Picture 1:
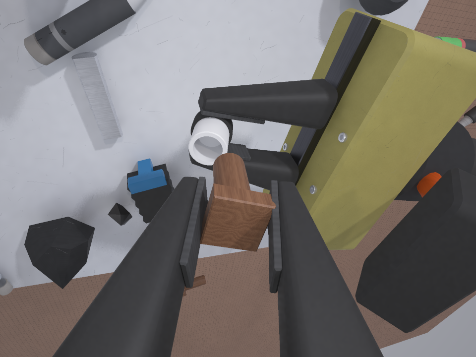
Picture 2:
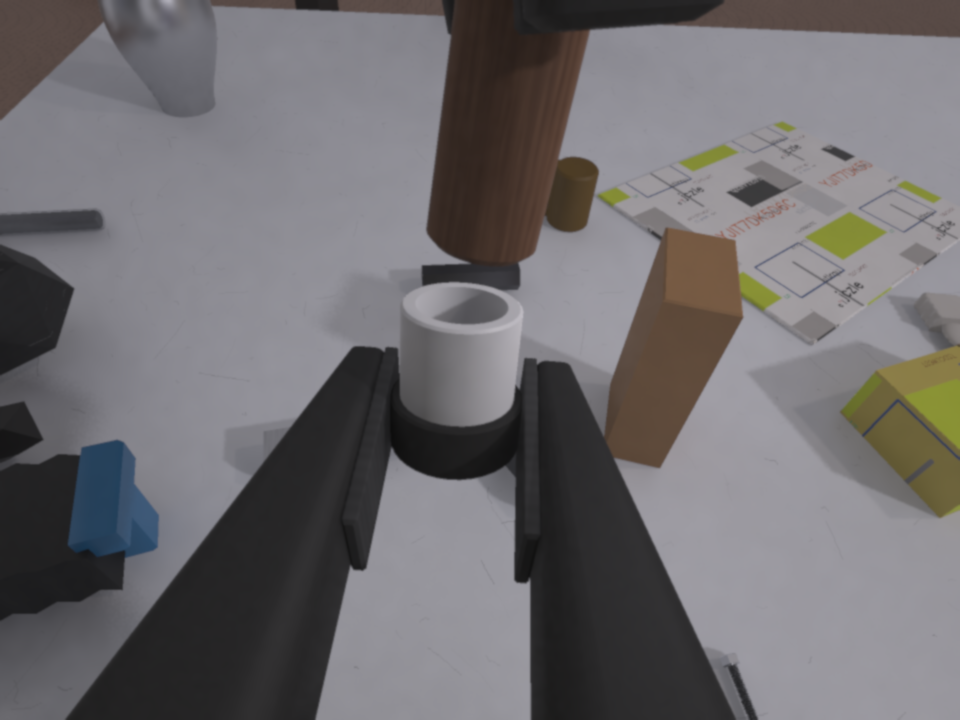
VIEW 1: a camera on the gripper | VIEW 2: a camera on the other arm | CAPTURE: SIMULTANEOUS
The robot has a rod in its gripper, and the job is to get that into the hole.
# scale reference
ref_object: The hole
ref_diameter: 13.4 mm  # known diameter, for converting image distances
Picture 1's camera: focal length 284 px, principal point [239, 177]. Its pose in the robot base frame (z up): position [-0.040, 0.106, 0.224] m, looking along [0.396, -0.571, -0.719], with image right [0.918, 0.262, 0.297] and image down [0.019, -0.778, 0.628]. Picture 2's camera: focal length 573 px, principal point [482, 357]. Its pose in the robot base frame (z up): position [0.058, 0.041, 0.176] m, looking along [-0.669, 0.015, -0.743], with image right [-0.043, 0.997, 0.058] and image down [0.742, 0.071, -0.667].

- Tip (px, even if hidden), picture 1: [228, 165]
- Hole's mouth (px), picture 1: [207, 149]
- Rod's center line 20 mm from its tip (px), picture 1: [232, 193]
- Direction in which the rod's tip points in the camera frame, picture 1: [-0.10, -0.52, 0.85]
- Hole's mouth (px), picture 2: [462, 304]
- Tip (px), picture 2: [480, 245]
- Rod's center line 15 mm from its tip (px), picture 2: [505, 112]
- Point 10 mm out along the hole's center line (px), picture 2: [466, 236]
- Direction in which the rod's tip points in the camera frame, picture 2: [-0.17, 0.81, 0.56]
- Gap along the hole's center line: 12.0 mm
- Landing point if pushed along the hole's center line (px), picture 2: [473, 335]
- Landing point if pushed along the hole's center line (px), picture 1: [230, 151]

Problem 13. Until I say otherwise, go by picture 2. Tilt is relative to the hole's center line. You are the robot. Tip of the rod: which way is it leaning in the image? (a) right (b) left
b

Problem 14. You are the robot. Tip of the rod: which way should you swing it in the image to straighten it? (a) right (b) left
a

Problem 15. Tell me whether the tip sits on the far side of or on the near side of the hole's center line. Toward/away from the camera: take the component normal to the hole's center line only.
Near side

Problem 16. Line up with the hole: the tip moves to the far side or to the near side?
Far side

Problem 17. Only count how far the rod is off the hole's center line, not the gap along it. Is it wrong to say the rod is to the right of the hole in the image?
No

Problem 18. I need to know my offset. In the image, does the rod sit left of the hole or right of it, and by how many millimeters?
Right of it, 1.8 mm

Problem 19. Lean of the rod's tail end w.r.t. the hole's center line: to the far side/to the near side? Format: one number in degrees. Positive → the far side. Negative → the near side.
-6
